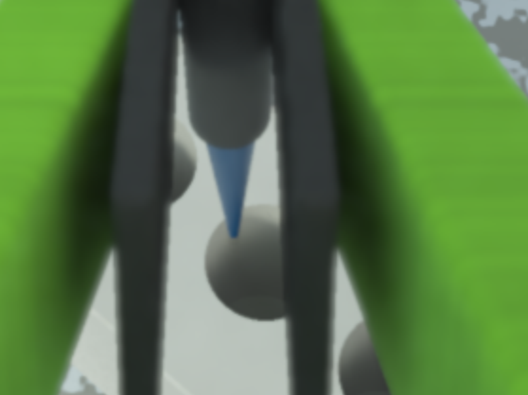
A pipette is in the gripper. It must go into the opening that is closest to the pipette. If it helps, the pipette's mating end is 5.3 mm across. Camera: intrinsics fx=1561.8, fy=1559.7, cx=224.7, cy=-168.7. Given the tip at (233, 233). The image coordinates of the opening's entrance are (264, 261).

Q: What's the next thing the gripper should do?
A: Shift the pipette 3.4 mm right. Then slide it straight in.
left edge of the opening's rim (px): (204, 259)
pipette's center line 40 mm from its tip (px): (227, 55)
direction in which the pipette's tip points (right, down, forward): [0.02, 0.57, 0.82]
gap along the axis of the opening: 7.8 mm
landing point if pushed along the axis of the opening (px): (233, 261)
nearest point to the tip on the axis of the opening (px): (266, 233)
